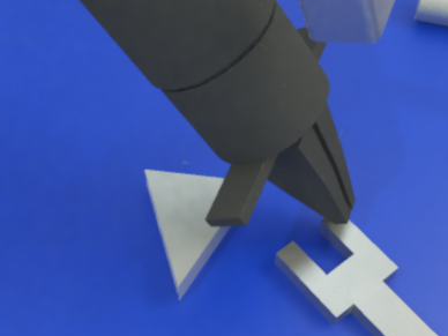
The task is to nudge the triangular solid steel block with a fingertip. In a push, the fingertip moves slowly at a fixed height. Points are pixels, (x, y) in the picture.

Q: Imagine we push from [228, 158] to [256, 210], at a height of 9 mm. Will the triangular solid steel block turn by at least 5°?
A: Yes
